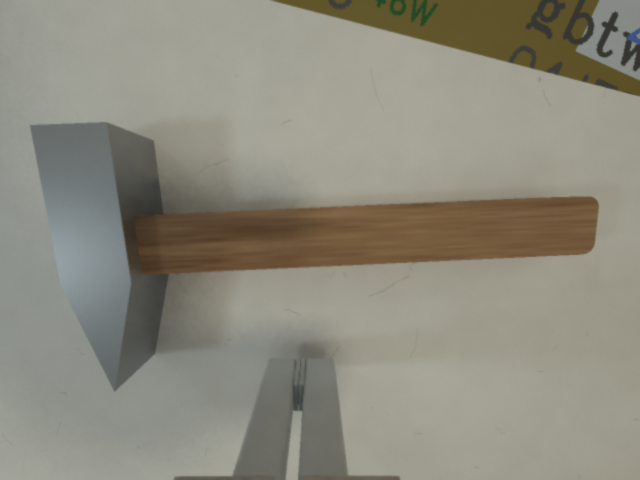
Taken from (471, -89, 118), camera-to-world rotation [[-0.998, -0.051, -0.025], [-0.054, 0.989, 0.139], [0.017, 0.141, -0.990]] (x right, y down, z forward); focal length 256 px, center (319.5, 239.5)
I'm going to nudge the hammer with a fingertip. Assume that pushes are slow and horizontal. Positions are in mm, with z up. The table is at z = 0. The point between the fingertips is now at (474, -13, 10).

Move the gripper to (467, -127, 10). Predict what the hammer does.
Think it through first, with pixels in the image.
The push goes from (301, 369) to (332, 106).
In the image, it goes mostly up.
The center of mass is at (143, 236). Projected to the push's height, it's at (147, 235).
The push's line passes right of the center of mass.
Pushing up, right of the center of mass, turns it counterclockwise.
Answer: It slides, and turns counterclockwise by about 45° (seen from above).

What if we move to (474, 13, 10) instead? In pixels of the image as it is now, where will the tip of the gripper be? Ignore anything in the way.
(298, 420)

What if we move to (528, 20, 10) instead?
(183, 429)
